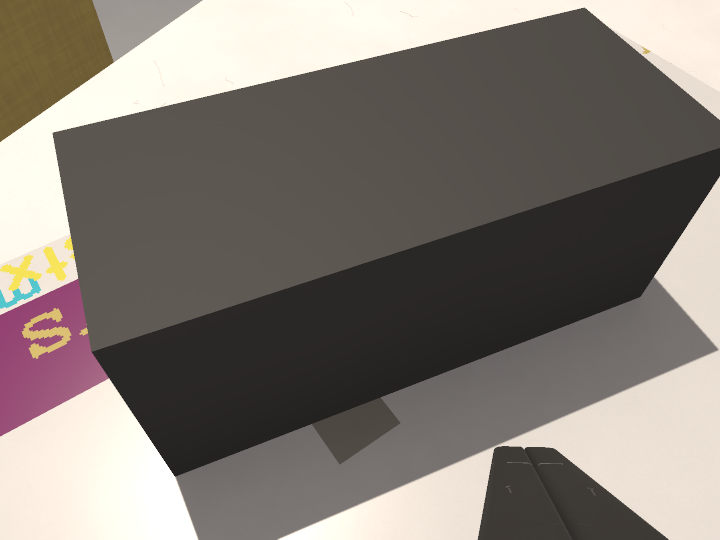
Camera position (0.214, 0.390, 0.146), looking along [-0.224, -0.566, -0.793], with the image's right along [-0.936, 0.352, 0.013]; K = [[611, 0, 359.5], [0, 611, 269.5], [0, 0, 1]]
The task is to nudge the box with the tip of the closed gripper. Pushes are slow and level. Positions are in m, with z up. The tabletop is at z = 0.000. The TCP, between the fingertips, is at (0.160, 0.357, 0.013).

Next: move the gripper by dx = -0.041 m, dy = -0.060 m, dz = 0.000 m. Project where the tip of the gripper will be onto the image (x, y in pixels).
(543, 220)

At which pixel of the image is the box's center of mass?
(392, 227)

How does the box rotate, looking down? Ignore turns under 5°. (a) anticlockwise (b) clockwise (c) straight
a
